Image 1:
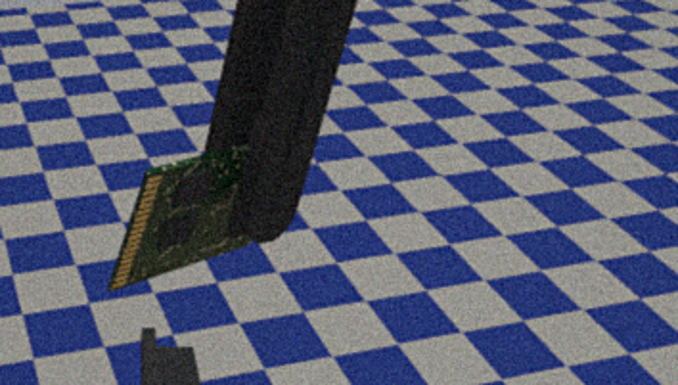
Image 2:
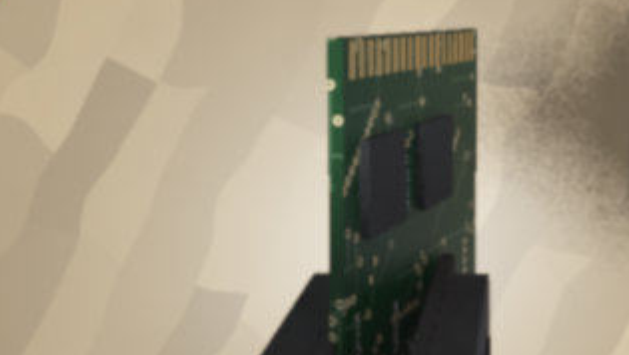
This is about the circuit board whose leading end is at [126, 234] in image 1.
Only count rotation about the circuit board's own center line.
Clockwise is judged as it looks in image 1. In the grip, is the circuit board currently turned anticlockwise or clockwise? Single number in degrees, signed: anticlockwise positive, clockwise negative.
-14.9

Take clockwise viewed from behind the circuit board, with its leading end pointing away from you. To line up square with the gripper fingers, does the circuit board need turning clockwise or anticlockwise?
Clockwise
